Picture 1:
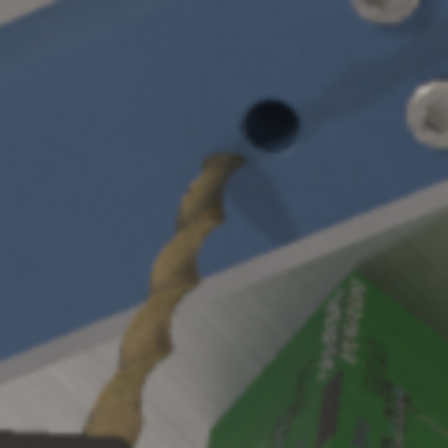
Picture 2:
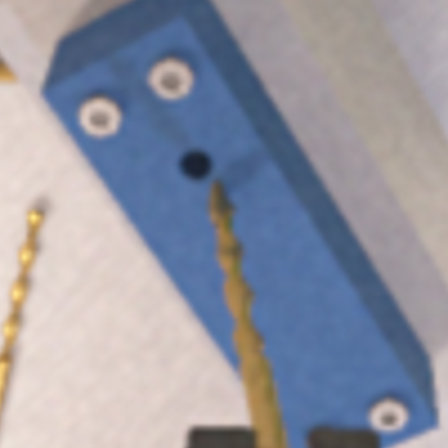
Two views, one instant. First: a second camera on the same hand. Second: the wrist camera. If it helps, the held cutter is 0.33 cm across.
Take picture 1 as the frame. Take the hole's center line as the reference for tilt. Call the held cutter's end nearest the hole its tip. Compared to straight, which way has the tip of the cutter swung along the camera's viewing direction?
Toward the camera
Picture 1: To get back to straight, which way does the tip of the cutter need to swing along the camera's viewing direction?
Away from the camera
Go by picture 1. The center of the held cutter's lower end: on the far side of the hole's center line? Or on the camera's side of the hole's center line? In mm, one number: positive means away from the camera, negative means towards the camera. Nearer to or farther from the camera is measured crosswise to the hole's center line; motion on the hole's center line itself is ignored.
+3.0
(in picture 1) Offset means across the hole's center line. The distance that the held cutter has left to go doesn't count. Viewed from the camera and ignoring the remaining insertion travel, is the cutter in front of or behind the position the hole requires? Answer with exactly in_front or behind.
behind
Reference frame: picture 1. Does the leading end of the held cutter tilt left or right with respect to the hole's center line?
right
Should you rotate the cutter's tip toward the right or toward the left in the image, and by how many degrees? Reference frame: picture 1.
Toward the left, 5°
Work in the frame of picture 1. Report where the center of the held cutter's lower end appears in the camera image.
(224, 161)
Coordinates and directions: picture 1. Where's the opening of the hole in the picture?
(271, 128)
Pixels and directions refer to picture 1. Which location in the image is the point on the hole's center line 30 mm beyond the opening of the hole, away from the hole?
(234, 303)
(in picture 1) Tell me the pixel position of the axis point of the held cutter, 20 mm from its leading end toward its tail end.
(160, 315)
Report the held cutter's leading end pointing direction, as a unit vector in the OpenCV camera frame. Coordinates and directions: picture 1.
[0.25, -0.55, 0.80]
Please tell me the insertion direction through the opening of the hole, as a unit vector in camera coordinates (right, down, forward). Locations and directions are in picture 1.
[0.14, -0.43, 0.89]
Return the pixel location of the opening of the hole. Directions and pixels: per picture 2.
(196, 166)
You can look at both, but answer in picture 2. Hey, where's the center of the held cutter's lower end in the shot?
(218, 190)
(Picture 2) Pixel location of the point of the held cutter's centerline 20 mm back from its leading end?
(240, 293)
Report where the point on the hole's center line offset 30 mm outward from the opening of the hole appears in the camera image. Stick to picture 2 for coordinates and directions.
(179, 302)
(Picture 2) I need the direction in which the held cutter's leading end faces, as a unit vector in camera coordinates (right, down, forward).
[-0.15, -0.64, 0.76]
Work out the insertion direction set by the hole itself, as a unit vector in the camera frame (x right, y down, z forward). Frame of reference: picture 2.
[0.01, -0.56, 0.83]
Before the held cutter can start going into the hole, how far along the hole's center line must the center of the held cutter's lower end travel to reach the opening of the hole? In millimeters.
0.4 mm
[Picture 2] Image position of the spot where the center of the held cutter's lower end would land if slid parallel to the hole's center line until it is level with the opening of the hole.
(219, 189)
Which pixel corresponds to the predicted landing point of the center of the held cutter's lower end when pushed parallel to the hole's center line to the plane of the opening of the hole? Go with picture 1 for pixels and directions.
(225, 159)
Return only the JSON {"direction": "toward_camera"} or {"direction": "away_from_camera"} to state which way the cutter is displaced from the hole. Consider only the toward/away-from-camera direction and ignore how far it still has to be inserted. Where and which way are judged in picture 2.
{"direction": "away_from_camera"}
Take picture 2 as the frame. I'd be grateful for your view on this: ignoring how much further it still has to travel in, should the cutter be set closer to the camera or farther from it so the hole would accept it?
closer
